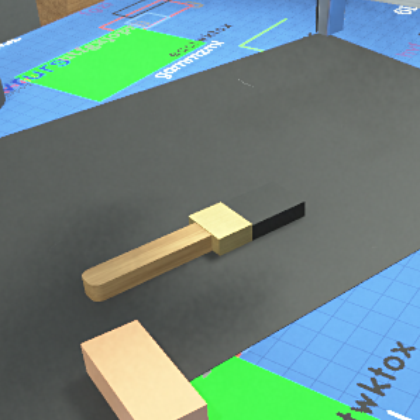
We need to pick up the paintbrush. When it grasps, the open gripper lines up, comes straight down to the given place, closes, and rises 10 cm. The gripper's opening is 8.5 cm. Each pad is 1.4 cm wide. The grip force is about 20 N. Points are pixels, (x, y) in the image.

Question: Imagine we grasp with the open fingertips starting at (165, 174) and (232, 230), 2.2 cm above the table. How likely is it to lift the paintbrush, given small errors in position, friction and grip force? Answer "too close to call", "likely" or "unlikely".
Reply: unlikely
